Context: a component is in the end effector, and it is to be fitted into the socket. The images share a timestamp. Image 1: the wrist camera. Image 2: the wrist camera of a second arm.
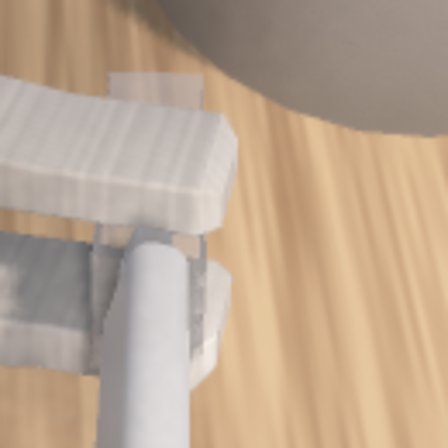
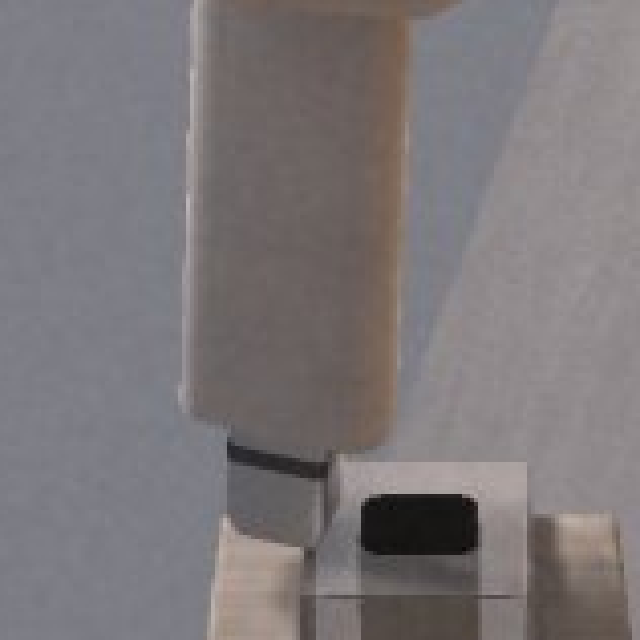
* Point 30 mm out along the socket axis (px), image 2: (419, 15)
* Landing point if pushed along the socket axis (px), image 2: (283, 527)
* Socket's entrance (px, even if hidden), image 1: (147, 313)
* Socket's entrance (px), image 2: (419, 524)
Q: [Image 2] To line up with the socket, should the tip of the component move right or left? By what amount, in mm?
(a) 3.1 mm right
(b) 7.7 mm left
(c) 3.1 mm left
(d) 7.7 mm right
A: d
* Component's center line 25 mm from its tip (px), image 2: (299, 98)
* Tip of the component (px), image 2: (283, 523)
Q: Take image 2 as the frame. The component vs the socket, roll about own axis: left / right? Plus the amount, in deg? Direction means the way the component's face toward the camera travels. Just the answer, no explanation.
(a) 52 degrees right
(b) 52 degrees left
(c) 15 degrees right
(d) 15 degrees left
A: d
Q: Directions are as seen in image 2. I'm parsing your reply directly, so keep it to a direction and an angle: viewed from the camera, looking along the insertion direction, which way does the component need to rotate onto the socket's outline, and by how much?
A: counterclockwise 15°
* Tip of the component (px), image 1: (146, 247)
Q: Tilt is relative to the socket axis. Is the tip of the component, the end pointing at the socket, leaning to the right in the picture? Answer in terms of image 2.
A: No
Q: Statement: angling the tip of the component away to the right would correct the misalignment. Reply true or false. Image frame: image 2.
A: true
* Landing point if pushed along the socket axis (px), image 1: (146, 245)
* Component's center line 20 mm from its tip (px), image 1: (141, 410)
